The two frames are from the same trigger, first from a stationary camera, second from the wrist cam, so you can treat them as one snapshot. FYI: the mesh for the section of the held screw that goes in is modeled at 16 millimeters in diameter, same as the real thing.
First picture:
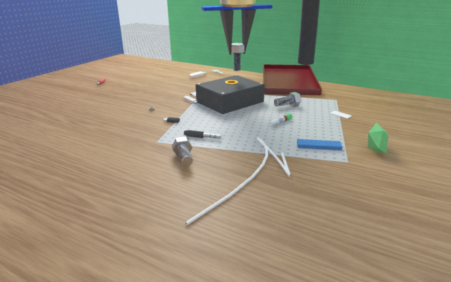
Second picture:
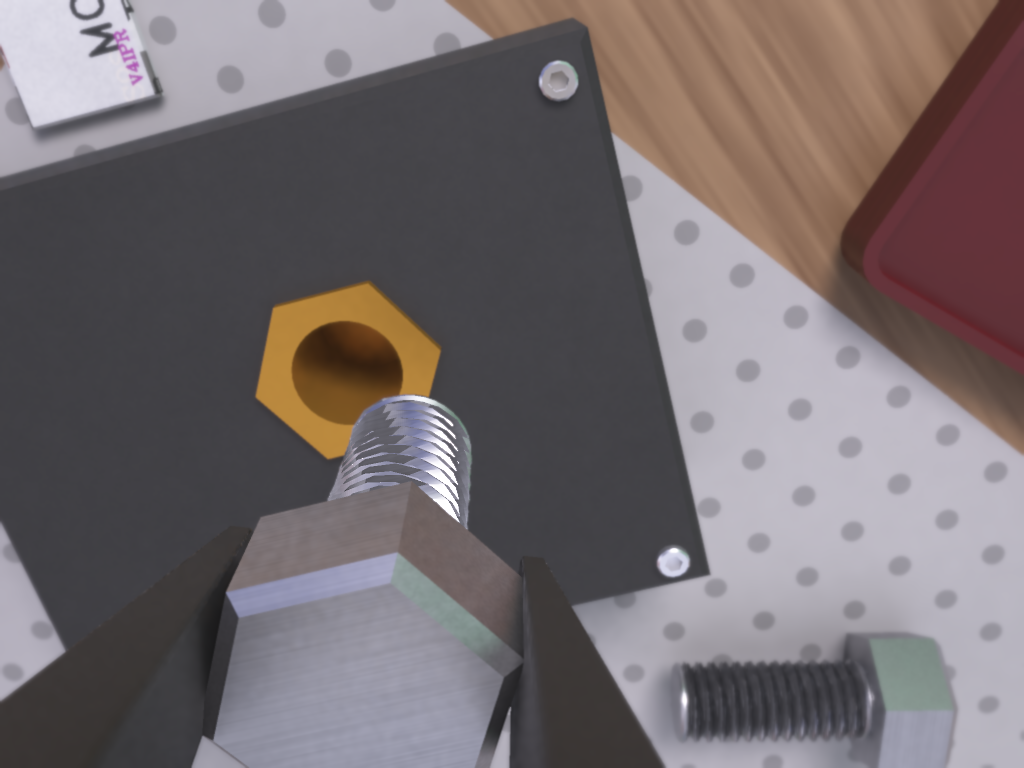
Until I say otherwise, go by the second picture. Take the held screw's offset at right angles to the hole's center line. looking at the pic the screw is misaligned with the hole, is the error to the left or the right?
to the right
